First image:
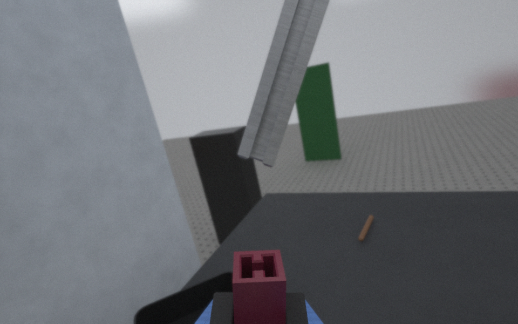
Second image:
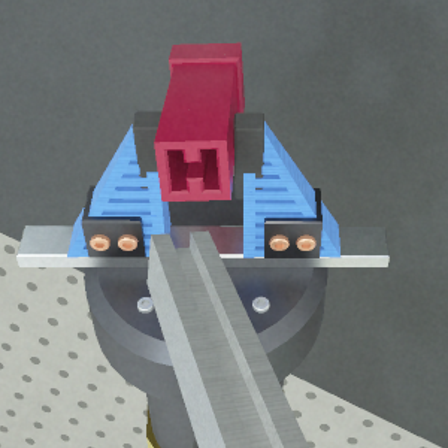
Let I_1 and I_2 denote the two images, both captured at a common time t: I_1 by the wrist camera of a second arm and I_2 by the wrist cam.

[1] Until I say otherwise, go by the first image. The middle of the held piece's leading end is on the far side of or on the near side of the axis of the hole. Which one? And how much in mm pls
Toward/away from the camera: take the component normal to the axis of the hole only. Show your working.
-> The first image: leading end at (256, 159), hole at (258, 265)
The second image: leading end at (176, 255), hole at (193, 171)
Let g be the gap along the axis, d the offset away from the first image's camera, and s the offset to the right in the first image
s ≈ 0.2 mm
In the first image it looks 33.1 mm out along the axis: 0.81 g + 0.59 d = 33.1
In the second image it looks 17.6 mm out along the axis: 0.54 g - 0.82 d - 0.15 s = 17.6
Solving: g = 38.2 mm, d = 3.7 mm
So: far side, 3.7 mm

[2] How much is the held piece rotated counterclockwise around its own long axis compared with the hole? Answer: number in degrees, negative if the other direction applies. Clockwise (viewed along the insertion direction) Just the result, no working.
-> -10

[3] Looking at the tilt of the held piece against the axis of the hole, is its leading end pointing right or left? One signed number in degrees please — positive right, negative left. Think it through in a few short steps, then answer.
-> Leading end at (256, 159)
30 mm back along its center line: (286, 68)
If it were straight, that would be at (255, 63)
The difference has a component of 30.9 px right
At about 3.27 px/mm, that's 30.9 / 3.27 = 9.4 mm
Its back end leans asin(9.4 / 30) = 18° that way, so its leading end points left
So: -18

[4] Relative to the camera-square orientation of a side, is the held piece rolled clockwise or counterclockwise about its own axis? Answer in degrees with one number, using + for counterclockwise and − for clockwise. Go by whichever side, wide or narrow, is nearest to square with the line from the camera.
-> -3

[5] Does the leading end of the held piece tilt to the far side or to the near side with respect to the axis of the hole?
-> near side

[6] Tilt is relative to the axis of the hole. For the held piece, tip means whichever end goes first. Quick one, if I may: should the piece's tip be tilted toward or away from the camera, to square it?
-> Away
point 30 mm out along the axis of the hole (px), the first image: (256, 186)
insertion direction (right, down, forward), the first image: [0.01, 0.96, 0.29]
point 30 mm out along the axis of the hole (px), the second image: (181, 245)
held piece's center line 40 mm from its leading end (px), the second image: (228, 387)
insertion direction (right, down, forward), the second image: [-0.04, -0.51, 0.86]
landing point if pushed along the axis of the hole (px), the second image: (193, 158)
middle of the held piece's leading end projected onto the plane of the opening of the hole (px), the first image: (258, 258)

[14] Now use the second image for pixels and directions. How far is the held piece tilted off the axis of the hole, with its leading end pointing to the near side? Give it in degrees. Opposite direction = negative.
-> -7

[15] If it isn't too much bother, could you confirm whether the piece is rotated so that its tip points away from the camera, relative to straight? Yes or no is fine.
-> Yes
